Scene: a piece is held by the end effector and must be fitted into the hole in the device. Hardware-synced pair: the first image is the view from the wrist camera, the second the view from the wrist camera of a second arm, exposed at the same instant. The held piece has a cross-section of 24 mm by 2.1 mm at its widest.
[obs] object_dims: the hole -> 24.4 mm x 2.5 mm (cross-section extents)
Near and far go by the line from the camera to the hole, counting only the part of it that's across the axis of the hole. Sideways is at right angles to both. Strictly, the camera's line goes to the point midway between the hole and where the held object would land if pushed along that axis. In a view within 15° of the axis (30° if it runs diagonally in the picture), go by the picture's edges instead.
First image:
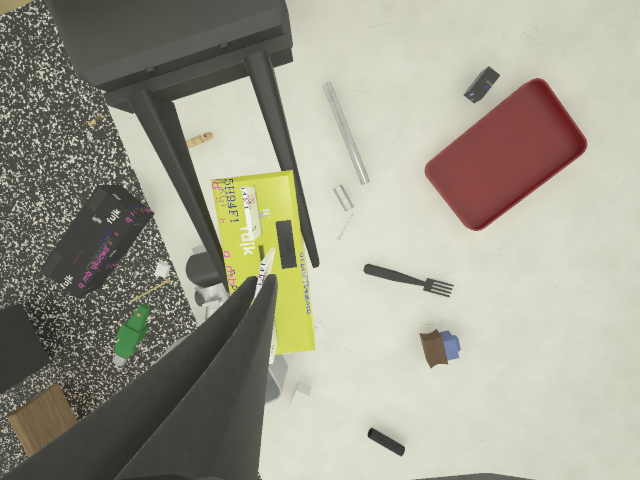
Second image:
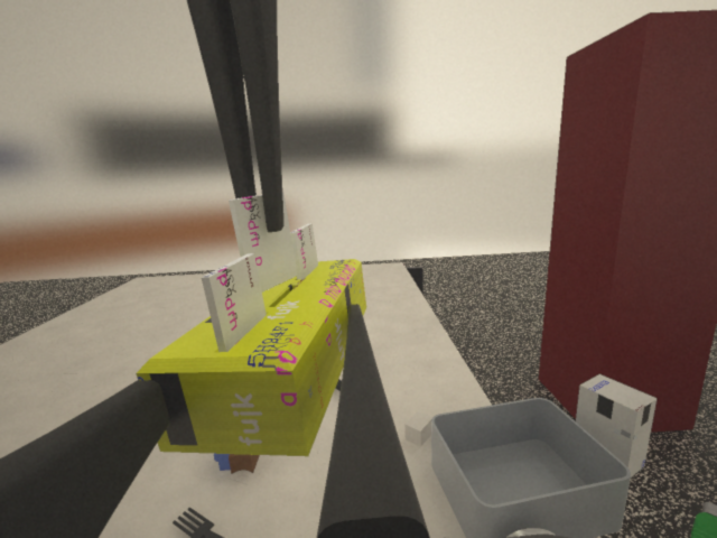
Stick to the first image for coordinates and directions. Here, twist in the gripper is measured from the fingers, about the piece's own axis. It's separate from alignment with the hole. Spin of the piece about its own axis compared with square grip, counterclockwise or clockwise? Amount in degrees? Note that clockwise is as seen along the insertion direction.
Clockwise, 19°
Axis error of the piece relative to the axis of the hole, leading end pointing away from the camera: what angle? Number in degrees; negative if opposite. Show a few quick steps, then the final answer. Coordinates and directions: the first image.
If it were straight, the piece would be seen about 17° from end-on
It's seen about 17° from end-on
Its tail end leans 17 - 17 = 0°
Final answer: 0
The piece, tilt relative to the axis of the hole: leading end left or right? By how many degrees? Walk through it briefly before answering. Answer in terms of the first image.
Leading end at (268, 270)
30 mm back along its center line: (259, 289)
If it were straight, that would be at (259, 289)
The difference has a component of 0.0 px left
At about 2.44 px/mm, that's 0.0 / 2.44 = 0.0 mm
Its tail end leans asin(0.0 / 30) = 0° that way
Final answer: 0°
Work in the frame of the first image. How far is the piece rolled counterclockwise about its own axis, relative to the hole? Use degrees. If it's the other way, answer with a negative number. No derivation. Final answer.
-19
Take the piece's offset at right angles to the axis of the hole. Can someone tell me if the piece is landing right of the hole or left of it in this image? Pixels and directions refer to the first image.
It's landing right of it.
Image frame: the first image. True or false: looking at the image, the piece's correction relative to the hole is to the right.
False
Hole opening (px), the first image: (264, 268)
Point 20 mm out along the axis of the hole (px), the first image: (257, 279)
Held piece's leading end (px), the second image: (275, 285)
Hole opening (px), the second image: (283, 294)
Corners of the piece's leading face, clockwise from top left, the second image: (248, 296), (293, 275), (297, 275), (253, 297)
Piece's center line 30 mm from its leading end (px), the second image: (259, 201)
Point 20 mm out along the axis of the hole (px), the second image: (273, 239)
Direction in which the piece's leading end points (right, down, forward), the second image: [0.12, 0.96, 0.25]
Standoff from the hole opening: 3.3 mm
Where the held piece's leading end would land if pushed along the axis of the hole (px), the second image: (276, 294)
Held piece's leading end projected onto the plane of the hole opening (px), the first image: (269, 269)
